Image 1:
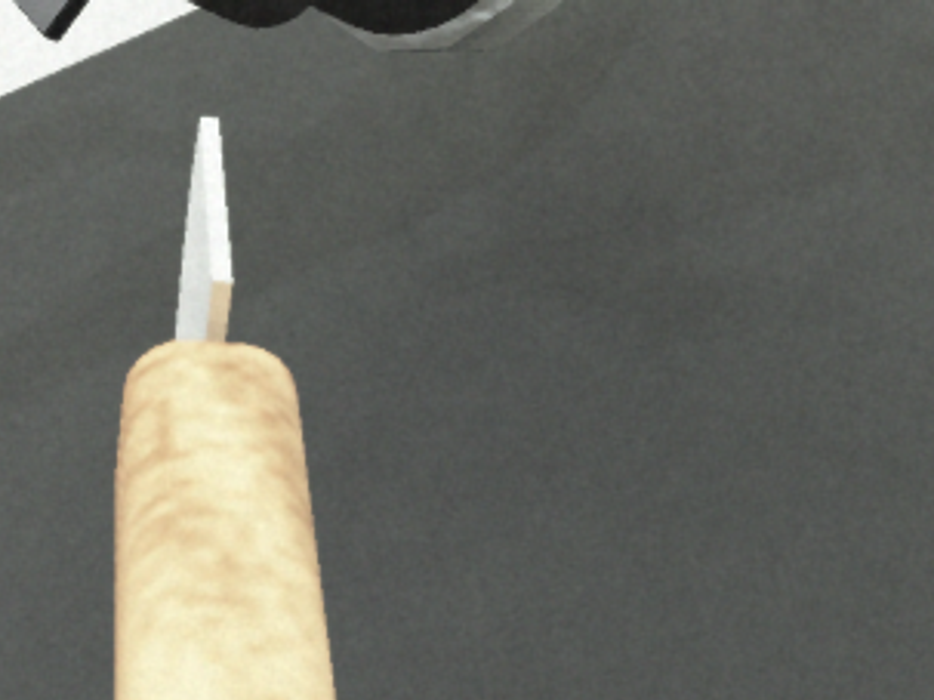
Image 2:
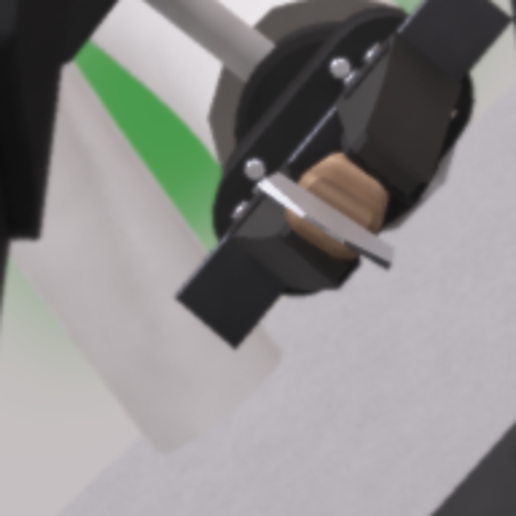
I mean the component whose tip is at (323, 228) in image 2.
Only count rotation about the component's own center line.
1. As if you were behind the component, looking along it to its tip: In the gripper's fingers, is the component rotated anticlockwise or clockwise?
clockwise
